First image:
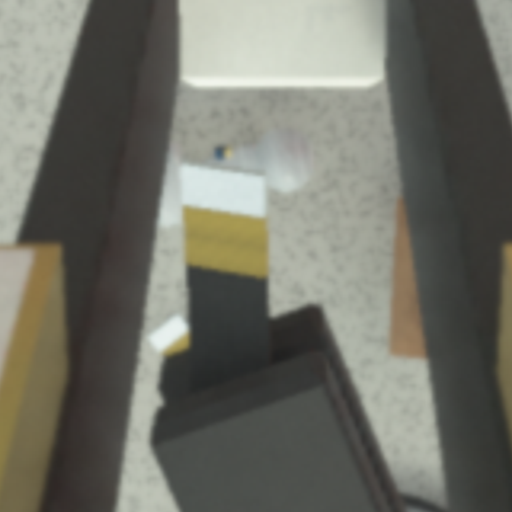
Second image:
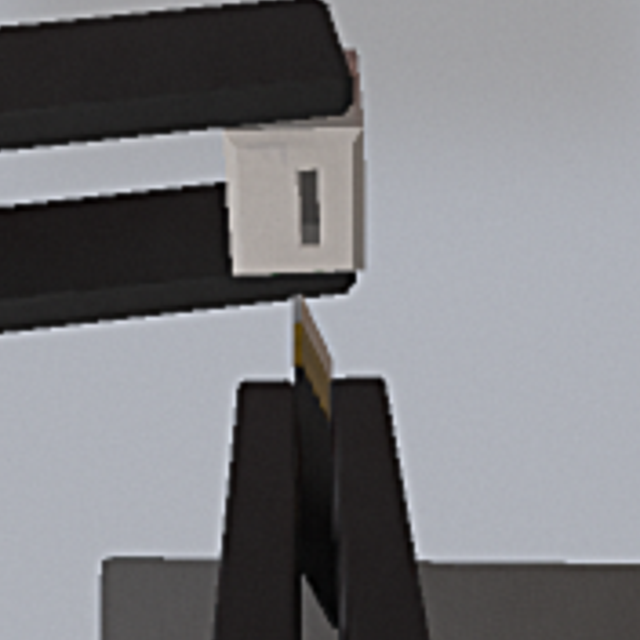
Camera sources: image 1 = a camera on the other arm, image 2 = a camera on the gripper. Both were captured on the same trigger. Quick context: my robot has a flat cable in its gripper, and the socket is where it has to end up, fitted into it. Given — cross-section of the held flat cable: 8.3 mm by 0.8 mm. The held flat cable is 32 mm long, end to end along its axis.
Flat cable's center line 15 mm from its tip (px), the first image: [228, 317]
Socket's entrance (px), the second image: [310, 210]

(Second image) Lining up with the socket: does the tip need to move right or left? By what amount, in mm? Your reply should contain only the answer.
0.2 mm right
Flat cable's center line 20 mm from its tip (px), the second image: [315, 479]
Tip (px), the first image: [223, 168]

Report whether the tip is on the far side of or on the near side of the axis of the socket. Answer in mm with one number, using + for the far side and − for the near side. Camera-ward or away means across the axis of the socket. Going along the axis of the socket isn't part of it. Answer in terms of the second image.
5.6

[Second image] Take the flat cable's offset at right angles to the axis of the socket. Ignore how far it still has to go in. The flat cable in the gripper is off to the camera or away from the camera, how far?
Away from the camera, 5.6 mm.
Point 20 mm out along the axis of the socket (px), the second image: [315, 344]
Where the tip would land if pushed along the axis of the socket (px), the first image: [222, 54]

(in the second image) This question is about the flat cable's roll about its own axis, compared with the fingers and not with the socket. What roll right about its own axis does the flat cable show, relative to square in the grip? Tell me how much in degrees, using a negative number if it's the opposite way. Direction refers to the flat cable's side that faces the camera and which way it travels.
-19
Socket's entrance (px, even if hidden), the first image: [282, 53]
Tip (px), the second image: [312, 327]
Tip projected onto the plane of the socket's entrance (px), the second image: [310, 255]

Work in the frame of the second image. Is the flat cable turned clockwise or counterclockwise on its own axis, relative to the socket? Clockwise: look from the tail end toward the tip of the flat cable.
Counterclockwise

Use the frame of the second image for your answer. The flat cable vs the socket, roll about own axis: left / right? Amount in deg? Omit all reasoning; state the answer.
19° left
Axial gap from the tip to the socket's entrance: 11.3 mm
